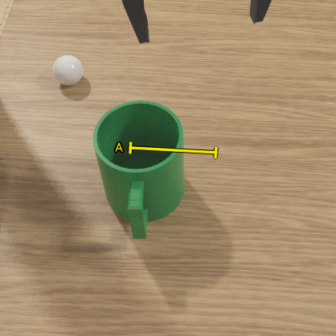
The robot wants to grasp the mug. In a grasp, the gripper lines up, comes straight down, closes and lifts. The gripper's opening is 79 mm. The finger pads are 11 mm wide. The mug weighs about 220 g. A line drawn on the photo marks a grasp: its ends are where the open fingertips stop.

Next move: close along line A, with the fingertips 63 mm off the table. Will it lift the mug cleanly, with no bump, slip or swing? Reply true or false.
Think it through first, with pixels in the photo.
Open fingertips: (130, 147) and (215, 152)
Way in: clear.
The fingers overlap it by 25 mm from their tips.
Width at the pads: 3 mm
Once gripped, the pads press on it head-on.
Weight: about 220 g
Center of mass: (142, 172), 39 mm horizontally from the middle of where it's gripped
The pads can hold that.
Answer: true
